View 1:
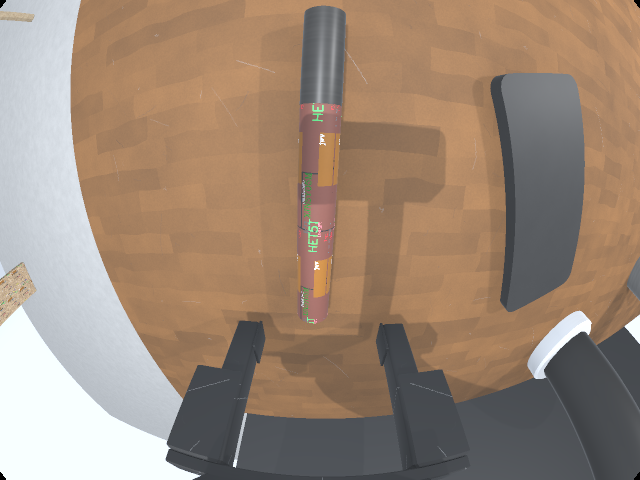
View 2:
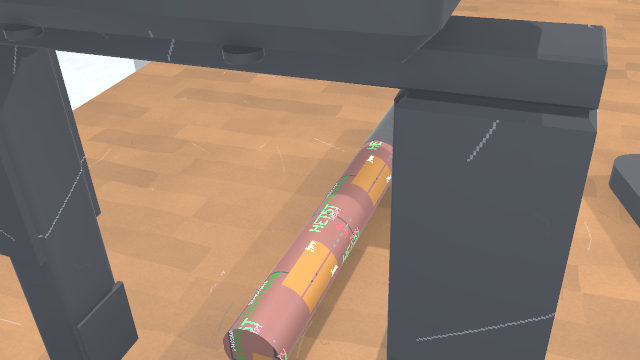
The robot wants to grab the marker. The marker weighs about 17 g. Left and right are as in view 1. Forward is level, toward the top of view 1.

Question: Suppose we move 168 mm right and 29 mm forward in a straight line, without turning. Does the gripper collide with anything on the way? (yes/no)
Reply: yes
